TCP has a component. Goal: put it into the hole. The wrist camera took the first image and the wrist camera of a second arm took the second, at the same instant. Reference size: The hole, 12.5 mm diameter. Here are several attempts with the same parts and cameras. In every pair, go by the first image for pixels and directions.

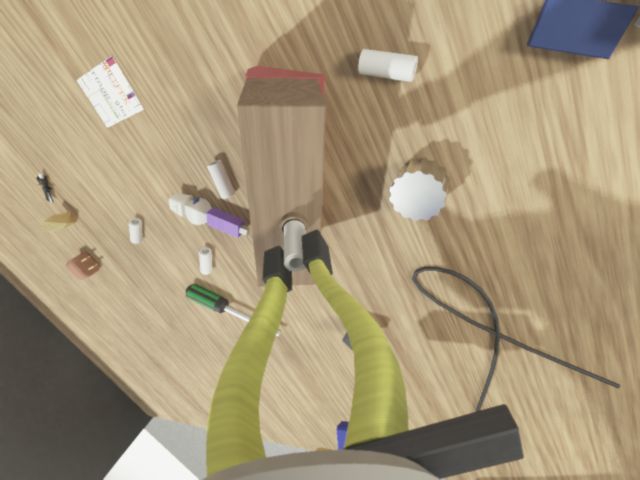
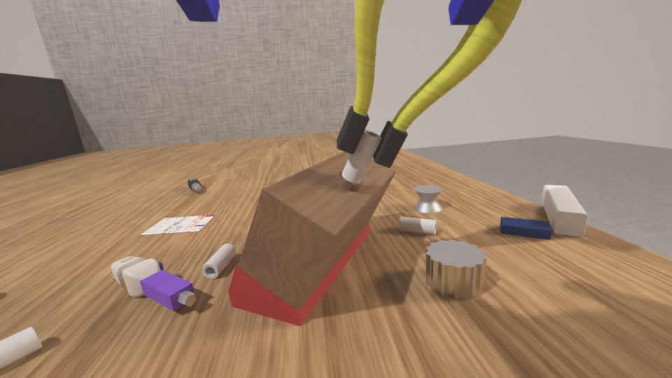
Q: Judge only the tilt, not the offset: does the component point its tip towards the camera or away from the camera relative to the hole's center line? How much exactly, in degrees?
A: 0 degrees

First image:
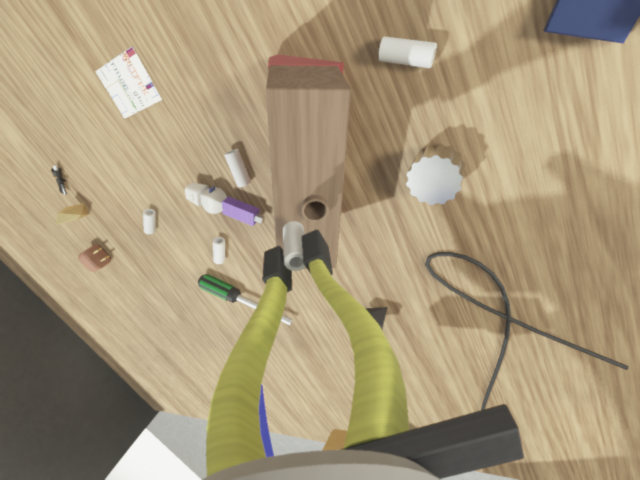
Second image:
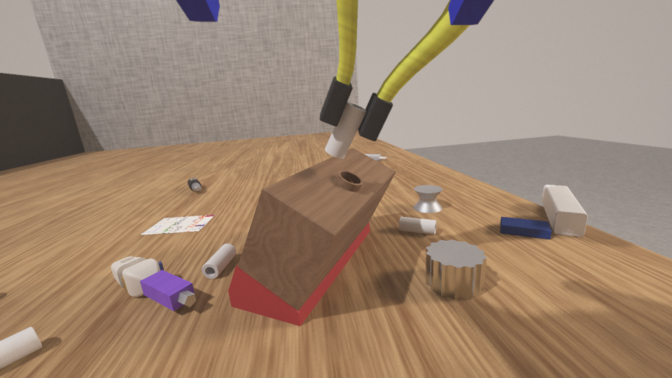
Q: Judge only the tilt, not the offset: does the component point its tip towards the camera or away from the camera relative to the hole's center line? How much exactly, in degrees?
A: away, 2 degrees
